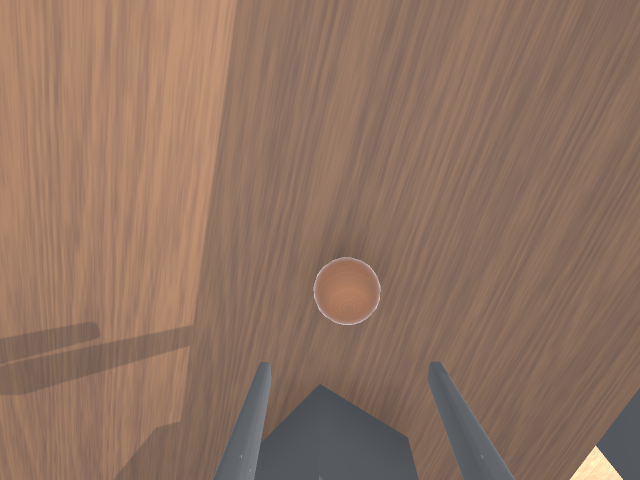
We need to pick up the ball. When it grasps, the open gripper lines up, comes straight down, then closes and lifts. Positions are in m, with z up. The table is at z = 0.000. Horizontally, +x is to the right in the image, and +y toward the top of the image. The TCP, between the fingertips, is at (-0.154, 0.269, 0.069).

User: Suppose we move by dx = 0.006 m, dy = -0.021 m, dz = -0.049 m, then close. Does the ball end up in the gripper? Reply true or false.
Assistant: false
